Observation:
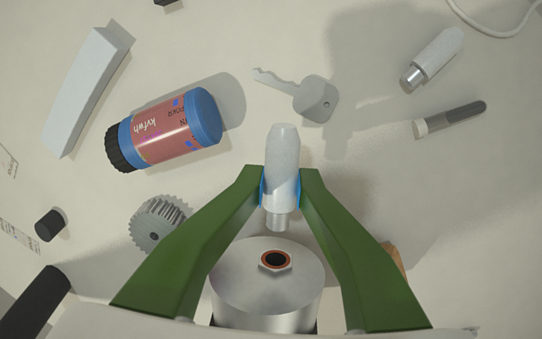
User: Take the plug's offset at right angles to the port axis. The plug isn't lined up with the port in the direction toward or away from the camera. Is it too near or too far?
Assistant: Too near

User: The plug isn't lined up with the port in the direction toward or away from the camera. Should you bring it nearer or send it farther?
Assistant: Farther

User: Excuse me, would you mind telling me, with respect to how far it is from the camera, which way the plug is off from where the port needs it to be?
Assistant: Too near the camera
